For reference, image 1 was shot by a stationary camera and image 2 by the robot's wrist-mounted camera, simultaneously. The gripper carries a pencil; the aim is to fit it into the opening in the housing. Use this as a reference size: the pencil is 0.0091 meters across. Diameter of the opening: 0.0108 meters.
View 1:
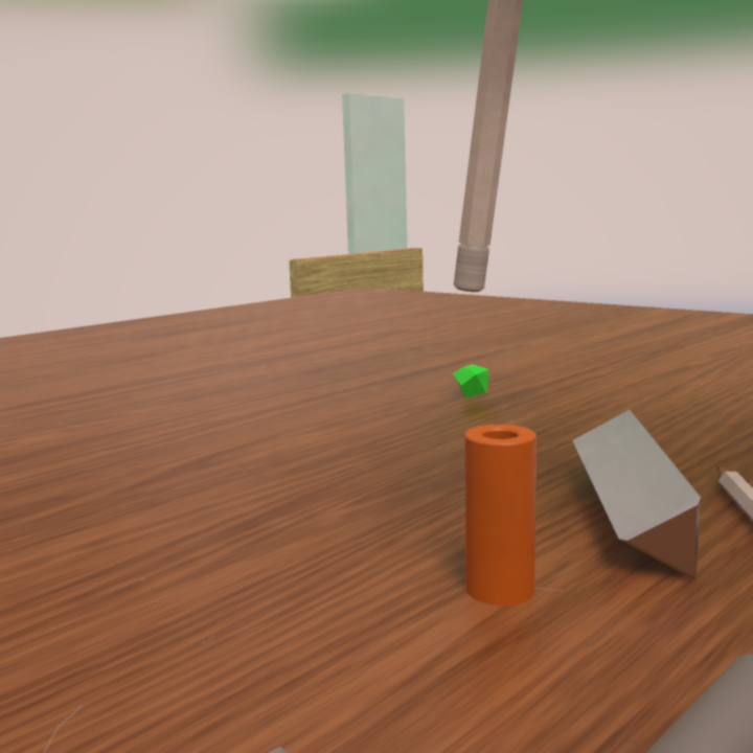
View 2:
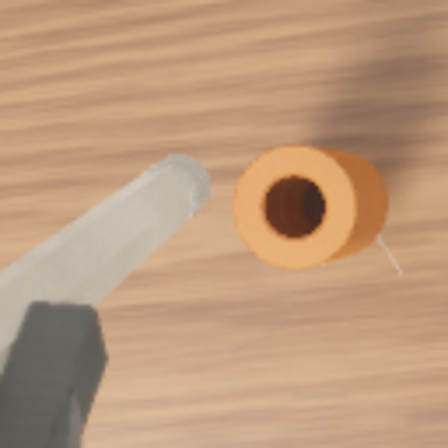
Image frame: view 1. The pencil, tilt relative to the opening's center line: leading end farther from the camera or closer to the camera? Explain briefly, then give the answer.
If it were straight, the pencil would be seen about 84° from end-on
It's seen about 80° from end-on
Its tail end leans 84 - 80 = 4° closer to the camera, so its leading end points farther from the camera
Answer: farther

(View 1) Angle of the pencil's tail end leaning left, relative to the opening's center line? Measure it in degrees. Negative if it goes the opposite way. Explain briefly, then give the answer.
Leading end at [468, 289]
50 mm back along its center line: [491, 109]
If it were straight, that would be at [467, 109]
The difference has a component of 24.7 px right
At about 3.67 px/mm, that's 24.7 / 3.67 = 6.7 mm
Its tail end leans asin(6.7 / 50) = 8° that way, so its leading end points left
Answer: -8

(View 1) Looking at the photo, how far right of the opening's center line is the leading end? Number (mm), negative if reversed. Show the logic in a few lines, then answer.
Leading end at [468, 289], opening at [500, 433]
Gap along the axis ≈ 44.7 mm
Pushed straight in, it lands at [469, 437]
Its miss has a component of 30.8 px left
Scale that way ≈ 3.32 px/mm
Offset = 30.8 / 3.32 = 9.3 mm
Answer: -9.3

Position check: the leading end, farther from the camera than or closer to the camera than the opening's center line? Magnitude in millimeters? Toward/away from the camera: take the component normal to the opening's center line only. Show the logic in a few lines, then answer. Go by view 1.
Leading end at [468, 289], opening at [500, 433]
Gap along the axis ≈ 44.7 mm
Pushed straight in, it lands at [469, 437]
Its miss has a component of 4.1 px closer to the camera
Scale that way ≈ 0.93 px/mm
Offset = 4.1 / 0.93 = 4.4 mm
Answer: closer, 4.4 mm

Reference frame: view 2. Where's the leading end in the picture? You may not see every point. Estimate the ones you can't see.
[181, 184]

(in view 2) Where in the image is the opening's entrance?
[294, 206]

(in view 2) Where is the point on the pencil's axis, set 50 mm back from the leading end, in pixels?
[103, 245]

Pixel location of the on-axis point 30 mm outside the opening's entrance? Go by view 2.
[263, 209]

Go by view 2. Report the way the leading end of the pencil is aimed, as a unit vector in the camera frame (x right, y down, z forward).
[0.04, -0.17, 0.98]

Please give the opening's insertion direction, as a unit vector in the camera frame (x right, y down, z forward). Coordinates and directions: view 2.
[0.08, -0.03, 1.00]

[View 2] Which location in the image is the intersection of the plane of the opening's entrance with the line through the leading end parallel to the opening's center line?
[239, 184]
